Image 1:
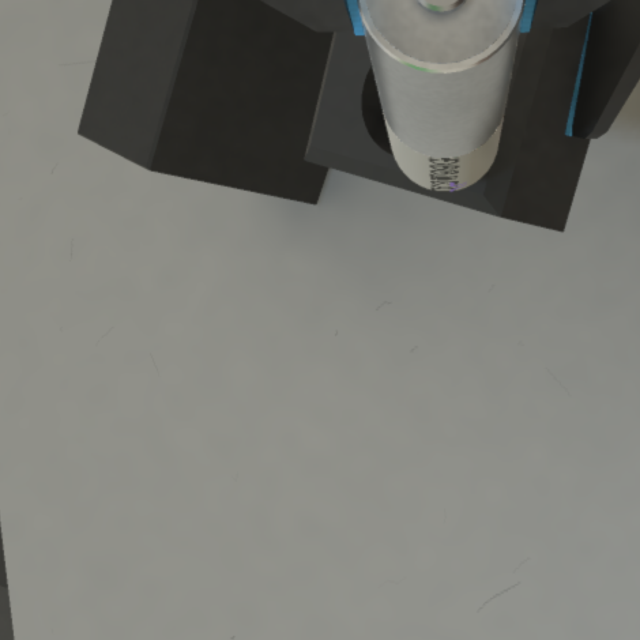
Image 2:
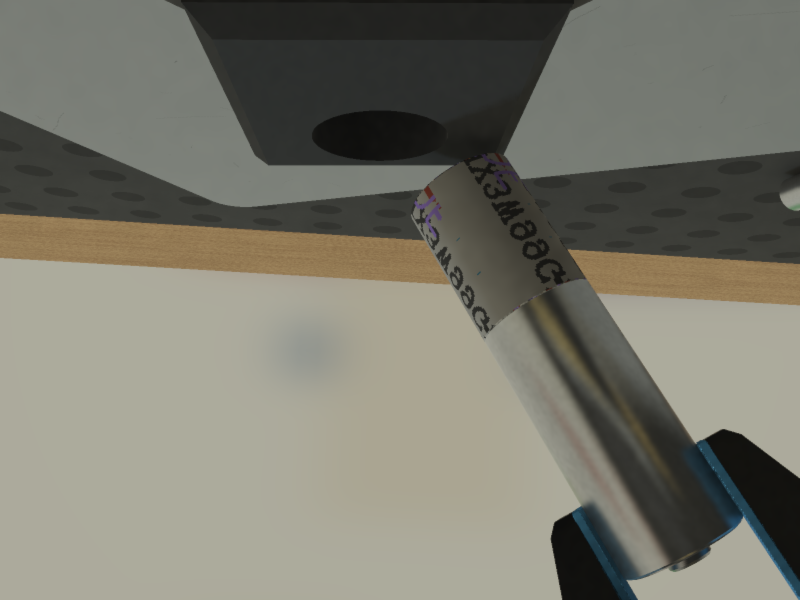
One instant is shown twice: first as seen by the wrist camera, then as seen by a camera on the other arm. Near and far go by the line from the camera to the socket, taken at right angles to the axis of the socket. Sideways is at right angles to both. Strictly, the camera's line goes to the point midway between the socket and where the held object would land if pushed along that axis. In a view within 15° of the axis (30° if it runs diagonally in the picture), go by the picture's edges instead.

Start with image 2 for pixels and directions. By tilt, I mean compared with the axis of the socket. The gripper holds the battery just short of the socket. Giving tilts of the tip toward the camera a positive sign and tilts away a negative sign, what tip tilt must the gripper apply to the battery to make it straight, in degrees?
+11°
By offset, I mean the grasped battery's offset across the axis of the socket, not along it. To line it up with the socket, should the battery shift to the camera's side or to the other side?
the camera's side
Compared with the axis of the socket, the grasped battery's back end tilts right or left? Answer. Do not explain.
Right
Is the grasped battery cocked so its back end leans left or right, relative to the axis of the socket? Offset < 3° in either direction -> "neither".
Right
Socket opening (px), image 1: (411, 96)
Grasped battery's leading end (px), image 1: (444, 138)
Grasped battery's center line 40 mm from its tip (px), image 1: (442, 29)
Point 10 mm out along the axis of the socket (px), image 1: (371, 80)
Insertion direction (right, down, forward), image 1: [0.48, -0.06, 0.88]
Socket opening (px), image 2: (380, 137)
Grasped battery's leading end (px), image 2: (458, 188)
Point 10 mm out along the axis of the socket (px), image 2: (380, 216)
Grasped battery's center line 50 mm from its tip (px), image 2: (684, 550)
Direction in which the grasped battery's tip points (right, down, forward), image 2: [-0.46, -0.83, 0.32]
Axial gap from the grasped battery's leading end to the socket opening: 5.0 mm
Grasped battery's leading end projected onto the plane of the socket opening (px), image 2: (457, 150)
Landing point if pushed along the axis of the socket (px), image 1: (463, 144)
